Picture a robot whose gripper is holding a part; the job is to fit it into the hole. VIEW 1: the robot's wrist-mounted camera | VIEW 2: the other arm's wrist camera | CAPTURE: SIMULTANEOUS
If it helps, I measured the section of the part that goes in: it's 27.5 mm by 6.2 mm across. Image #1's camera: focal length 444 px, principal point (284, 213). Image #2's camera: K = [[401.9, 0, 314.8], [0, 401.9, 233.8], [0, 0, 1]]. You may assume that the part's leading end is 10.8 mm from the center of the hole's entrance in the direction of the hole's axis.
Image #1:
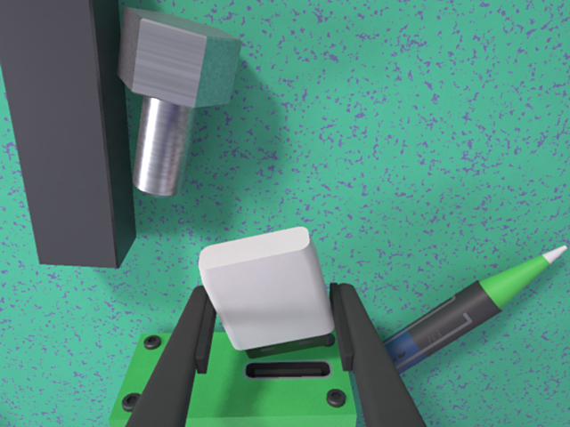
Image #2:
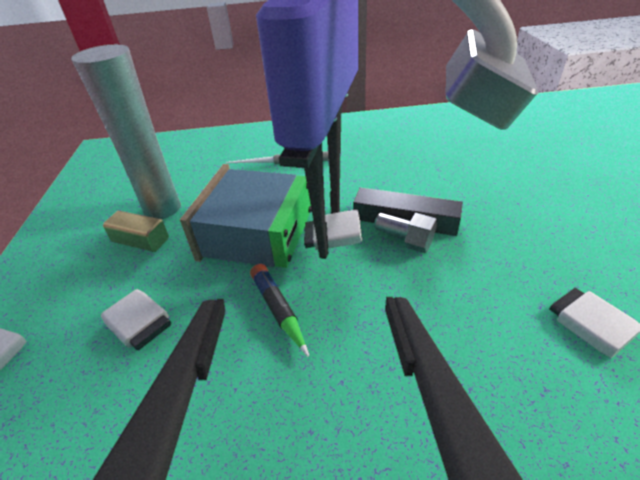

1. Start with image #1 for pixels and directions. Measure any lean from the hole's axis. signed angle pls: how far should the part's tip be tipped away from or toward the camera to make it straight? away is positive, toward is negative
-10°
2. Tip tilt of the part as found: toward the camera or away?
As found, the tip is tilted 10° away from the camera.
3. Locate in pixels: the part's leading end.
(288, 344)
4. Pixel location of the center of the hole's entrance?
(287, 369)
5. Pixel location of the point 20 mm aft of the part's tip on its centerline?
(273, 303)
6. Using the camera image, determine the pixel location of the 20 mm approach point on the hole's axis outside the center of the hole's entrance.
(288, 322)
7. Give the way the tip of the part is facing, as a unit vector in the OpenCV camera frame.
[0.23, 0.78, 0.58]
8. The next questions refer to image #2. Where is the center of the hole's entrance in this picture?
(292, 233)
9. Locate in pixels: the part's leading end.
(305, 235)
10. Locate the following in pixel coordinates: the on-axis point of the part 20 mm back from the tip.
(330, 230)
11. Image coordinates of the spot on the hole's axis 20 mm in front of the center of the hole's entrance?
(316, 236)
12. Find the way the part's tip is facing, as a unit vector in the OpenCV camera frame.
[-0.97, 0.16, 0.16]
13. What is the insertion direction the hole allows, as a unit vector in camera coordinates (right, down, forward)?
[-0.97, -0.11, 0.23]
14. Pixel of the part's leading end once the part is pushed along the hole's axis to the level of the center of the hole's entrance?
(291, 233)
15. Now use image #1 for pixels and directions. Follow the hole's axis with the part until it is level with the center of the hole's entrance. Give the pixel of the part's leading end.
(288, 369)
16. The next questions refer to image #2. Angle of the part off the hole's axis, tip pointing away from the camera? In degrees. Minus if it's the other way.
-4
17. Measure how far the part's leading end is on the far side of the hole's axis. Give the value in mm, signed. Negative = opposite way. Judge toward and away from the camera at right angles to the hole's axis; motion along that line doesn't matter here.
0
